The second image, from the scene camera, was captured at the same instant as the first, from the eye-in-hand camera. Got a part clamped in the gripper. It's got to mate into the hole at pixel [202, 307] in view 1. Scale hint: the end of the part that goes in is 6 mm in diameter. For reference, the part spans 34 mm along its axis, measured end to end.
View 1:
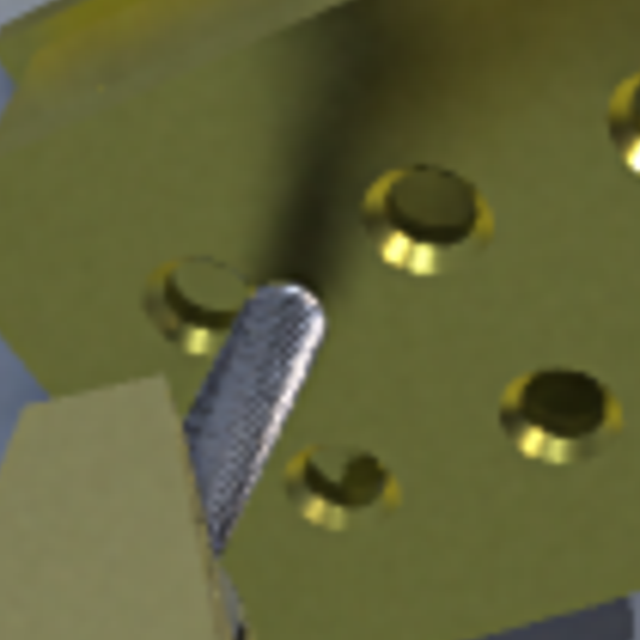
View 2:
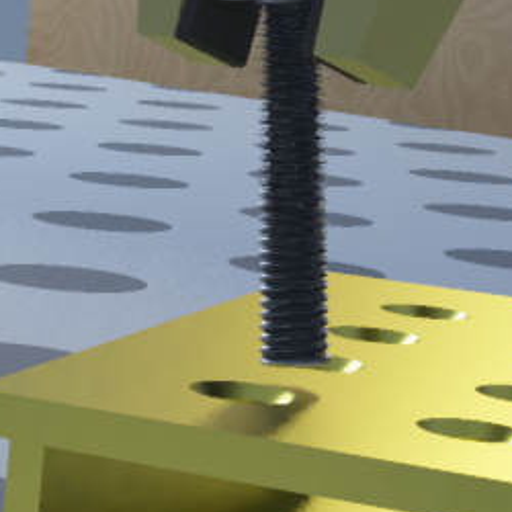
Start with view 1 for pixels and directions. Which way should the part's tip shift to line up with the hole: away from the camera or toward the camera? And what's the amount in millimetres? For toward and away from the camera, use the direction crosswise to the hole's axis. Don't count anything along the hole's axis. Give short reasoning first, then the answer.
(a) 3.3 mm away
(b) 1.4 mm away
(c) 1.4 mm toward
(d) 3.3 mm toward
View 1: tip at (286, 318), hole at (202, 307)
View 2: tip at (295, 363), hole at (243, 392)
Let g be the gap along the axis, d the offset away from view 1's camera, and s the offset to the right in view 1
s ≈ 5.7 mm
In view 1 it looks -1.3 mm out along the axis: 0.67 g + 0.75 d - 0.02 s = -1.3
In view 2 it looks 2.8 mm out along the axis: 0.98 g - 0.17 d + 0.07 s = 2.8
Solving: g = 1.9 mm, d = -3.3 mm
=> a
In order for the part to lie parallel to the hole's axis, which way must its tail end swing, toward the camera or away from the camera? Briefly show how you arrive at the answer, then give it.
If it were straight, the part would be seen about 41° from end-on
It's seen about 37° from end-on
Its tail end leans 41 - 37 = 4° toward the camera, so its tip points away from the camera
=> Away
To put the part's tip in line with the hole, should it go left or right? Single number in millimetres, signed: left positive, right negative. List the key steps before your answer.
Tip at (286, 318), hole at (202, 307)
Gap along the axis ≈ 1.8 mm
Pushed straight in, it lands at (291, 301)
Its miss has a component of 81.6 px right
Scale that way ≈ 14.4 px/mm
Offset = 81.6 / 14.4 = 5.7 mm
=> +5.7
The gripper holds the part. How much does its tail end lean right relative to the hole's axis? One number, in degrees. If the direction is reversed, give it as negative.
-5
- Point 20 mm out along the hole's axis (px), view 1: (126, 502)
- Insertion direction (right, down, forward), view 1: [0.26, -0.59, 0.76]
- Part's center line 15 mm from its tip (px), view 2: (292, 182)
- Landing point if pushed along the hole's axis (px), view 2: (292, 385)
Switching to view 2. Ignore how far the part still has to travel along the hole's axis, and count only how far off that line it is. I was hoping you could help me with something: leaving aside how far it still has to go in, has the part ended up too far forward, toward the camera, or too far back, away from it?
back
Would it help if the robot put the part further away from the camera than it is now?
No
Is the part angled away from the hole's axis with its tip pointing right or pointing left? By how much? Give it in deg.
6° right
